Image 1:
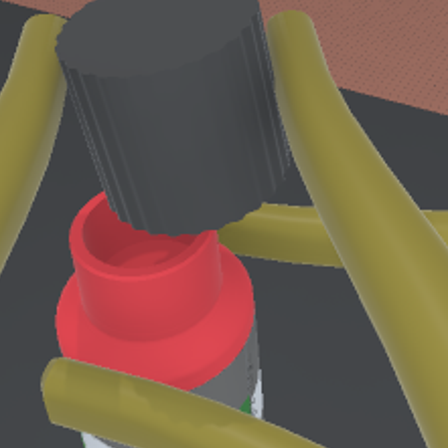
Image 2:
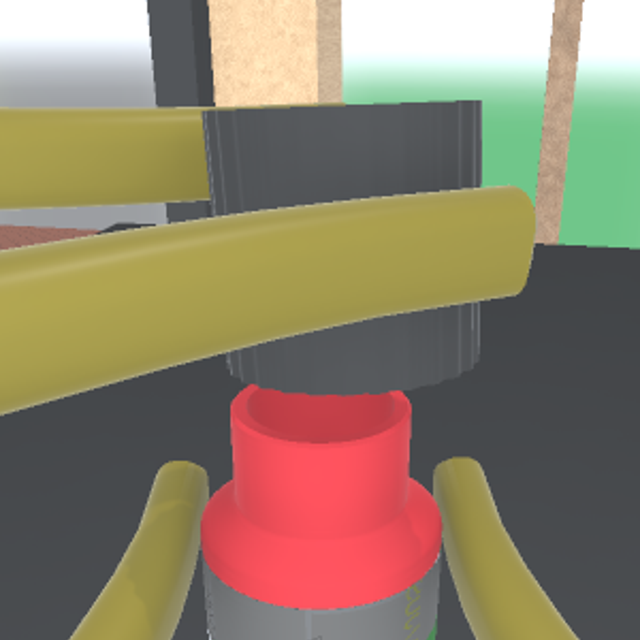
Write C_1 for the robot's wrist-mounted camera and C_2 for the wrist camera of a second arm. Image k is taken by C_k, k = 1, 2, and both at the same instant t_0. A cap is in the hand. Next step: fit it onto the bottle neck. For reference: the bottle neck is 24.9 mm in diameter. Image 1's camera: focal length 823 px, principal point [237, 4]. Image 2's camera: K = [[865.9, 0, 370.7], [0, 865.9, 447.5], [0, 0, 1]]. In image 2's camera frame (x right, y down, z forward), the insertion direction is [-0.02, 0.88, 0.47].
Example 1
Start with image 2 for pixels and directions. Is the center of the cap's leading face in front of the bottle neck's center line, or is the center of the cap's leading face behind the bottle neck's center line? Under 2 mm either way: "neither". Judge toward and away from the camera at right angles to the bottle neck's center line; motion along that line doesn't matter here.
in front
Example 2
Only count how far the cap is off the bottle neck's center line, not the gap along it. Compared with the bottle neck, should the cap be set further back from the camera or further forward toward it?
Further back
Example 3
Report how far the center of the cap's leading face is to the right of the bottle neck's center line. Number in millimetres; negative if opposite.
4.2
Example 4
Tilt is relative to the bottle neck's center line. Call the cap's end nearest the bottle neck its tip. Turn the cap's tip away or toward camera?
away
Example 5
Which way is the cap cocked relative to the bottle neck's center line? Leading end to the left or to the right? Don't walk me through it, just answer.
right
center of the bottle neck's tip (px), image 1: [142, 223]
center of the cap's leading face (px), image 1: [197, 168]
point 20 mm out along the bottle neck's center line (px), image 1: [127, 127]
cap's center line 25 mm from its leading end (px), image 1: [162, 39]
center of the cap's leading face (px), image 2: [353, 356]
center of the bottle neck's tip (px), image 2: [321, 403]
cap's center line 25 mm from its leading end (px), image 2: [343, 139]
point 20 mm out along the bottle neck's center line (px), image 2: [319, 259]
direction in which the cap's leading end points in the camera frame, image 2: [0.04, 0.93, 0.37]
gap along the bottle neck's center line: 10.7 mm
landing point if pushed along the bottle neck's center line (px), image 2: [352, 434]
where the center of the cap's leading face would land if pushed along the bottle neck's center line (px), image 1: [203, 217]
